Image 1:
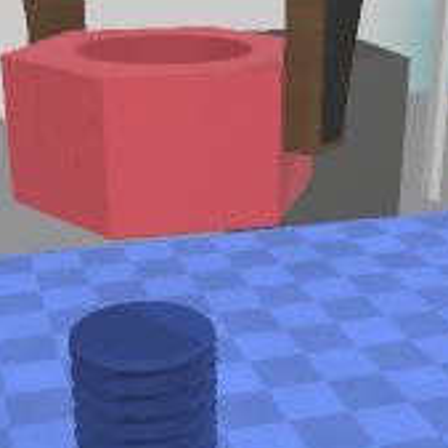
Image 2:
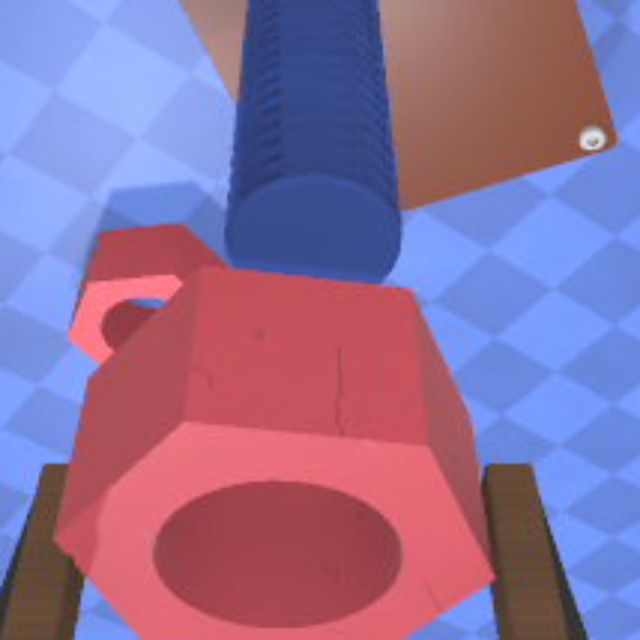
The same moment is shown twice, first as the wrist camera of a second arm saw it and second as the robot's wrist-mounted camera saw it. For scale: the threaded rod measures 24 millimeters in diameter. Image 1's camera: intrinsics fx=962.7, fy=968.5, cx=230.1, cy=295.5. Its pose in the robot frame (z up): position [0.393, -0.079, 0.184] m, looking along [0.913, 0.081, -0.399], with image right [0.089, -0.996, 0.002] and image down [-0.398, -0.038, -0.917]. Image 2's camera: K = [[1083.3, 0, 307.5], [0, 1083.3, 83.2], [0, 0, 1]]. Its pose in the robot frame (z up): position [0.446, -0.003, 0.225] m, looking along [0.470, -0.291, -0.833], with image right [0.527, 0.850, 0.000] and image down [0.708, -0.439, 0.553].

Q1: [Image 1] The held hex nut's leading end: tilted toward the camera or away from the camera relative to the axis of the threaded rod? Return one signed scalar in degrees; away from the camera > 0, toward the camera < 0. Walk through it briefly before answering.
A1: If it were straight, the held hex nut would be seen about 73° from end-on
It's seen about 73° from end-on
Its rear end leans 73 - 73 = 0°
Answer: 0
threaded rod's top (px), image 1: [142, 329]
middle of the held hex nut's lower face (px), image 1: [167, 190]
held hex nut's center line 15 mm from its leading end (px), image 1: [164, 87]
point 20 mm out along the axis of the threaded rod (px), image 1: [137, 206]
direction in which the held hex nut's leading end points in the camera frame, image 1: [0.00, 0.92, 0.40]
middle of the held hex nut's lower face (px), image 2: [282, 396]
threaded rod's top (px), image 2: [313, 247]
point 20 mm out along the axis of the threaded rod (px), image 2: [314, 364]
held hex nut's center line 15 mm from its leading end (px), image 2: [279, 511]
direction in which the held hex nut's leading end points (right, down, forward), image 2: [0.00, -0.55, 0.83]
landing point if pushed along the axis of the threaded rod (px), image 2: [285, 261]
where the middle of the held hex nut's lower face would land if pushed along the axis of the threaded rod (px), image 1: [170, 330]

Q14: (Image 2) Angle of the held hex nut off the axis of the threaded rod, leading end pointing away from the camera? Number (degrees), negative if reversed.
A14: 0
